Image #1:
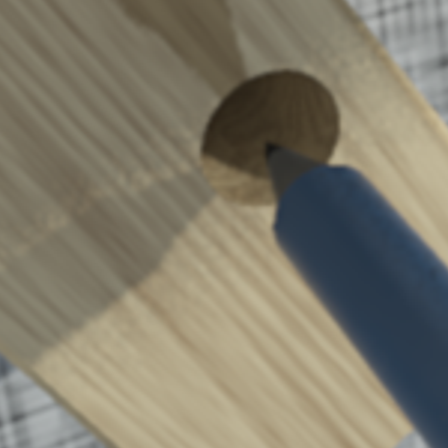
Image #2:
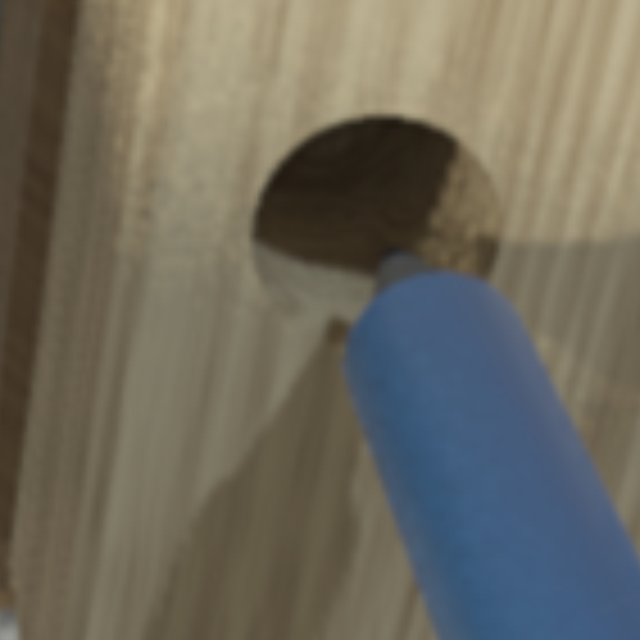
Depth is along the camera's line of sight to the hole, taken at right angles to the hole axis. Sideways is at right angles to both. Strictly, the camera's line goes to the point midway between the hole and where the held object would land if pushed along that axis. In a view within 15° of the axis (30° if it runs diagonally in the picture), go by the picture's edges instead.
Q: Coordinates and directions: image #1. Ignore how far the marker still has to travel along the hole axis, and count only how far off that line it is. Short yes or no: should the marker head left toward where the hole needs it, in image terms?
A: No

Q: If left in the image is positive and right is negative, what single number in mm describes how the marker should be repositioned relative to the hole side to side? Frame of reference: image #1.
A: -1 mm

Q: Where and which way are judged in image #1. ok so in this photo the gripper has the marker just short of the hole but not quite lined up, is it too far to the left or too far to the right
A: too far to the left

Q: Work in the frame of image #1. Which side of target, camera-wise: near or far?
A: Near.
